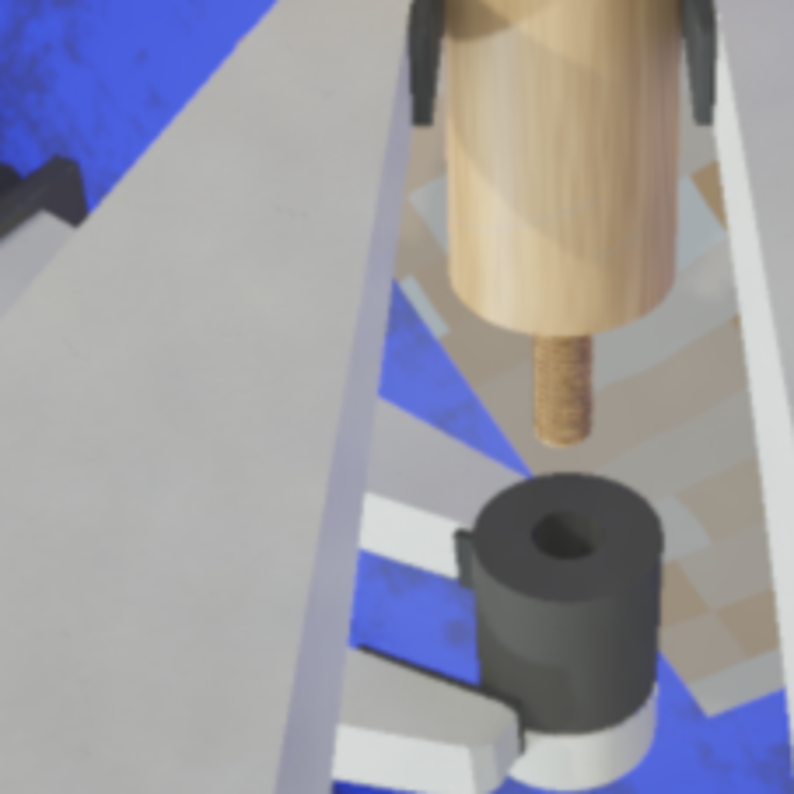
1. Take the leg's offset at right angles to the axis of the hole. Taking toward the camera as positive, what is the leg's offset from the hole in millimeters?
-1.2 mm
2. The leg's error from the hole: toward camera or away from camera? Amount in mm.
Away from camera, 1.2 mm.
